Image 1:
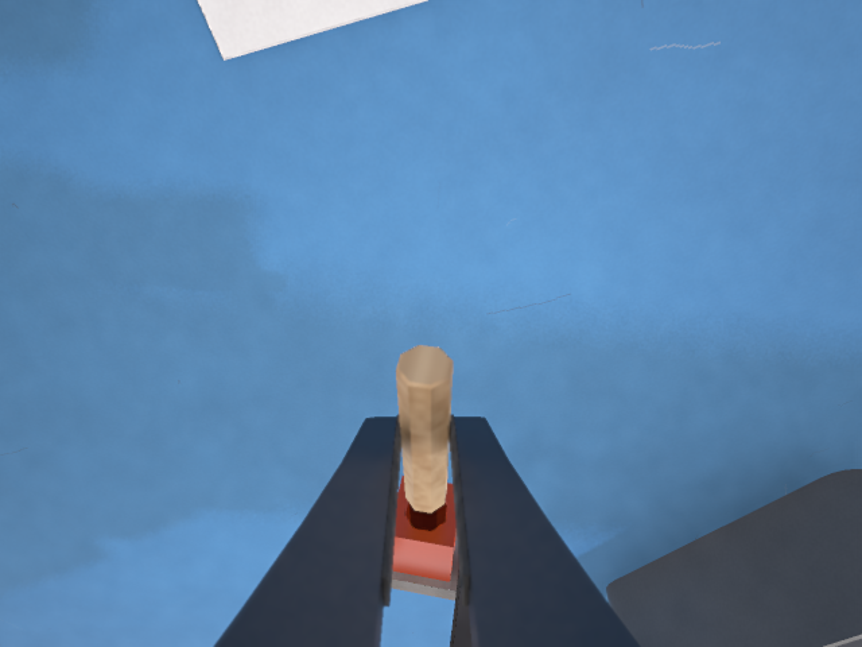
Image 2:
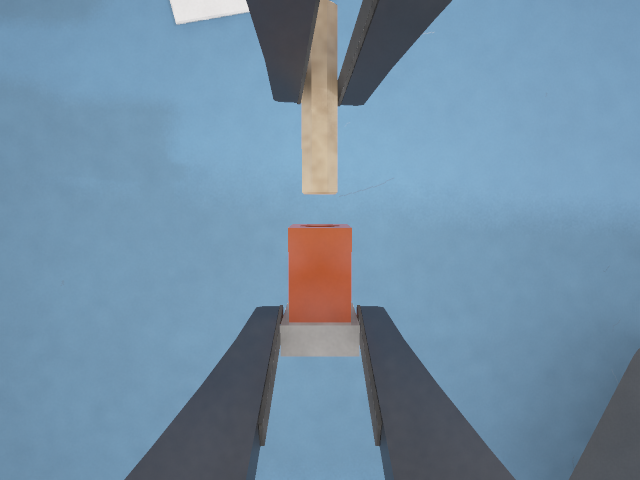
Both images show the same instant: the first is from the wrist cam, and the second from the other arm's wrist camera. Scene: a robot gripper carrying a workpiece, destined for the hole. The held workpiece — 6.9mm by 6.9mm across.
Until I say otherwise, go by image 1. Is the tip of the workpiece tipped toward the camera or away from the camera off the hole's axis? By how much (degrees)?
0°

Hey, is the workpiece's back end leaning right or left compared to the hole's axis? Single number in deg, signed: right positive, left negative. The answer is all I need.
0
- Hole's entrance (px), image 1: [426, 509]
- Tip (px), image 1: [426, 493]
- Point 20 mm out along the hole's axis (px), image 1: [426, 452]
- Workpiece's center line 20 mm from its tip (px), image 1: [425, 430]
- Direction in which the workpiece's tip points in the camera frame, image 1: [0.00, 0.72, 0.70]
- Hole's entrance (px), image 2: [319, 225]
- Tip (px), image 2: [319, 194]
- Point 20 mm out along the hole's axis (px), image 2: [319, 122]
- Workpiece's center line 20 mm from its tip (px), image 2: [319, 89]
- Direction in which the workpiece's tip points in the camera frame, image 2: [0.01, 0.99, 0.11]
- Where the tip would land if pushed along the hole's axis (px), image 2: [319, 225]
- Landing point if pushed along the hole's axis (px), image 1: [426, 509]
